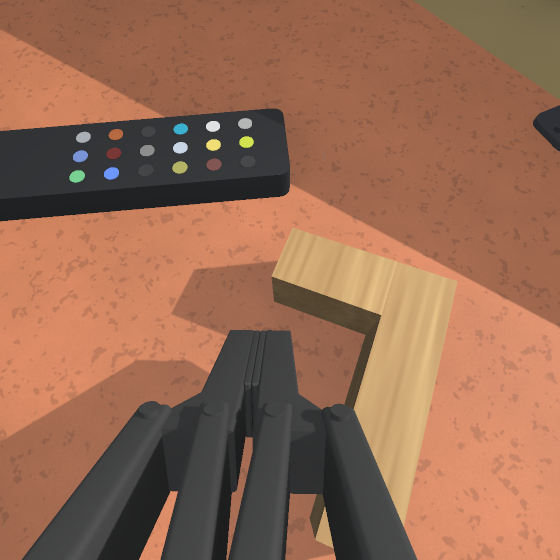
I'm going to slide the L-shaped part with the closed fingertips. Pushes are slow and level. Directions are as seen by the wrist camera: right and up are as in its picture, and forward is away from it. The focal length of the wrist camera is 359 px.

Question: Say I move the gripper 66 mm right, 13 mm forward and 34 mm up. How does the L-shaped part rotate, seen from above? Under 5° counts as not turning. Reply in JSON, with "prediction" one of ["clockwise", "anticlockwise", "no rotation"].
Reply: {"prediction": "clockwise"}
